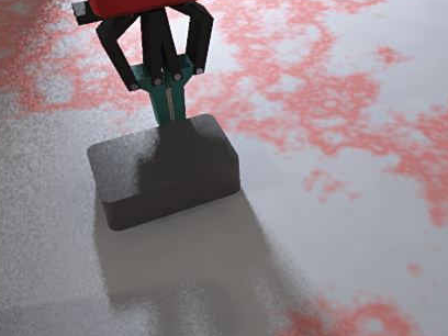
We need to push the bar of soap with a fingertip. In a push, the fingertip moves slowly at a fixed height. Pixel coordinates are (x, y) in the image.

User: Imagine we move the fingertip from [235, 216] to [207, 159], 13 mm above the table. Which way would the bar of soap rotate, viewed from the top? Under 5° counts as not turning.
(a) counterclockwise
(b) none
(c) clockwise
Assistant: a
